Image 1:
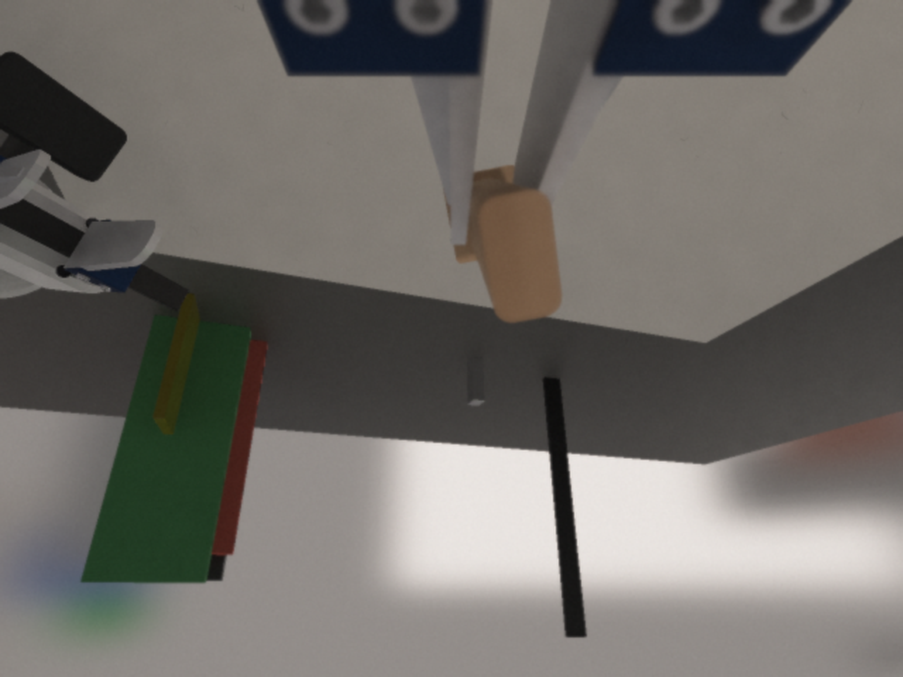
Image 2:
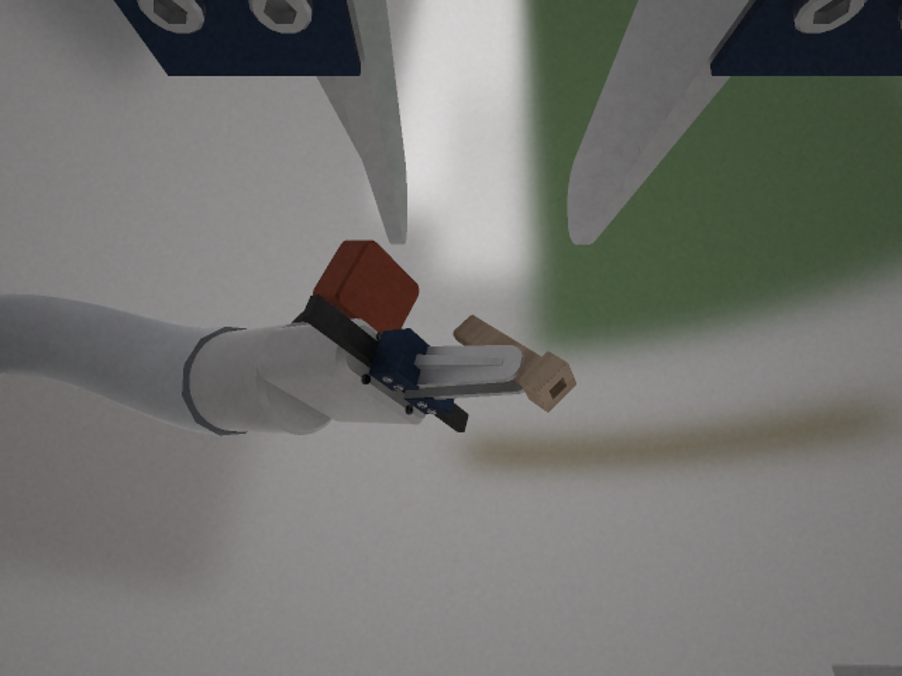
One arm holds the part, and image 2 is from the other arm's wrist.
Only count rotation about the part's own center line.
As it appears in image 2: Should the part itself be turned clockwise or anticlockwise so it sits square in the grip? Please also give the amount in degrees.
10.8 degrees anticlockwise
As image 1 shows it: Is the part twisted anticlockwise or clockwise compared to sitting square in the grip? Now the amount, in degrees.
10.8 degrees anticlockwise
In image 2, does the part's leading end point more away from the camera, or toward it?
Toward
